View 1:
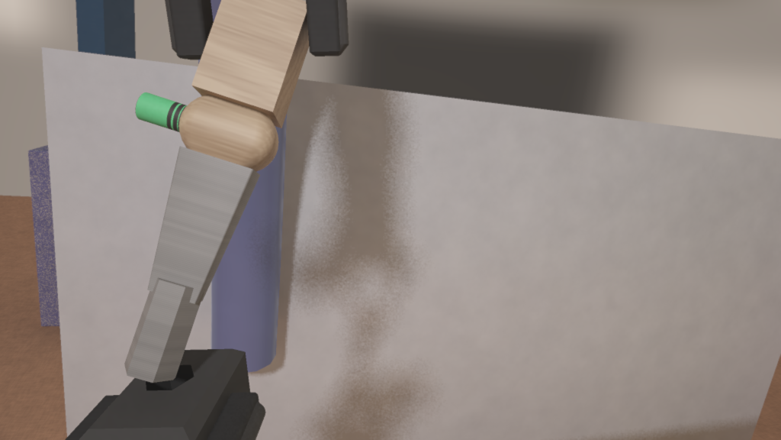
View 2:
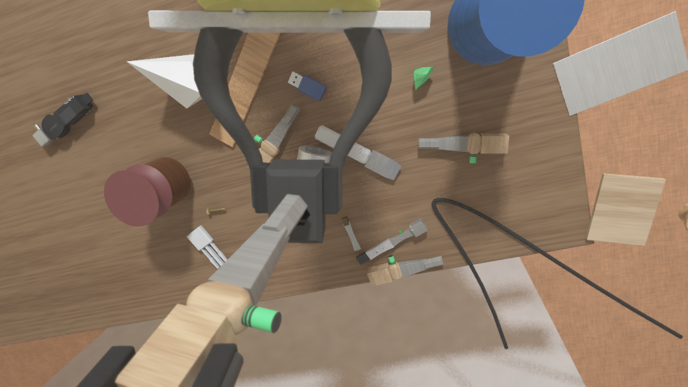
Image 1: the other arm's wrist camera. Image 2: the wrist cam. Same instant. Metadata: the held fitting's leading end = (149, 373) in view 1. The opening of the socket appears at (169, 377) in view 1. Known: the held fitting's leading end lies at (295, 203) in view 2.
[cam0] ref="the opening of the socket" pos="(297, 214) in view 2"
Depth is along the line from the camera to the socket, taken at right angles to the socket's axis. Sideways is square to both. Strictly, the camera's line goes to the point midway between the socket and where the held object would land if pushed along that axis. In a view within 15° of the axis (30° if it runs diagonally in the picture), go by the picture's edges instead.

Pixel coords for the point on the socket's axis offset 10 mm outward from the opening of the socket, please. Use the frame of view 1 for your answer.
(162, 336)

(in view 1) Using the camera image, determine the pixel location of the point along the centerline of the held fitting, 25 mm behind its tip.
(189, 255)

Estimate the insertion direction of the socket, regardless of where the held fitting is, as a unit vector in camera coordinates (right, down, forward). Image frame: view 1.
[0.03, 0.96, 0.27]

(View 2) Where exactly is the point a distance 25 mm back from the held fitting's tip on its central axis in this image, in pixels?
(264, 246)

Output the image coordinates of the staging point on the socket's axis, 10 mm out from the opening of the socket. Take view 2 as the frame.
(293, 223)

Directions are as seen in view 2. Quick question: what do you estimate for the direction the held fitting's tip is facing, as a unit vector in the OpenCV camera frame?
[0.34, -0.58, 0.74]

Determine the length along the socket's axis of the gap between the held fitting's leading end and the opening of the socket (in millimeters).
5.3

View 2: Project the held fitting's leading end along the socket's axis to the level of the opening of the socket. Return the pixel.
(297, 199)

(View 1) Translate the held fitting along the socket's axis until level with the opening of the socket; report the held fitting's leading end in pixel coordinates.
(153, 395)

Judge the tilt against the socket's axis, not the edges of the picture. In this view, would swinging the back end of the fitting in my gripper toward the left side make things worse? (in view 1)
No

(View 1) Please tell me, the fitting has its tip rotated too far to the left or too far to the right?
Too far to the left.

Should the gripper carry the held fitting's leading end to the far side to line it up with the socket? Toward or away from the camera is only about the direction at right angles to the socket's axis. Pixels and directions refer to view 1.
yes

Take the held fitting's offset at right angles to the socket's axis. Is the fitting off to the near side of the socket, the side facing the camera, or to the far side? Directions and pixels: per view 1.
near

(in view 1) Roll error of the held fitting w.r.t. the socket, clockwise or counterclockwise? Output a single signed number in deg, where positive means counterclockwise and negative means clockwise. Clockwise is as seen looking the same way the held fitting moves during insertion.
3.4

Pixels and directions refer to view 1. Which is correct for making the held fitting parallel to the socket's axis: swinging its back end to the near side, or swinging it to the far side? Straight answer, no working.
near side

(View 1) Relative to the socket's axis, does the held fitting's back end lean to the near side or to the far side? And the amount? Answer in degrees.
8.0° to the far side

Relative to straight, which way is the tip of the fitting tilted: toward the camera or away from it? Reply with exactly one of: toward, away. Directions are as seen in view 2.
toward

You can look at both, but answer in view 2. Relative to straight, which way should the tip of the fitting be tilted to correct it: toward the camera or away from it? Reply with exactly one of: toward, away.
away

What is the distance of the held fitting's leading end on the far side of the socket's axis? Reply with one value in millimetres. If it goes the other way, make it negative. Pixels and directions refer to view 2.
-6.1
